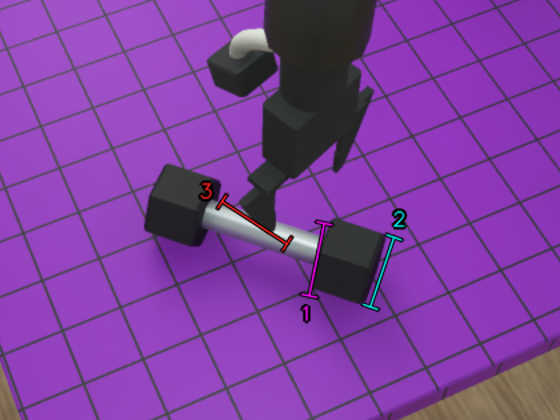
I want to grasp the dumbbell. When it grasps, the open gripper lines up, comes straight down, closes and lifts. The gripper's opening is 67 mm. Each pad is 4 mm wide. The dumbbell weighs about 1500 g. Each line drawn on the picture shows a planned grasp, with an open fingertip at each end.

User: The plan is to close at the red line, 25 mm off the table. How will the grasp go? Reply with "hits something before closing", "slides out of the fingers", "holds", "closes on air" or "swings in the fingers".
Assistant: hits something before closing
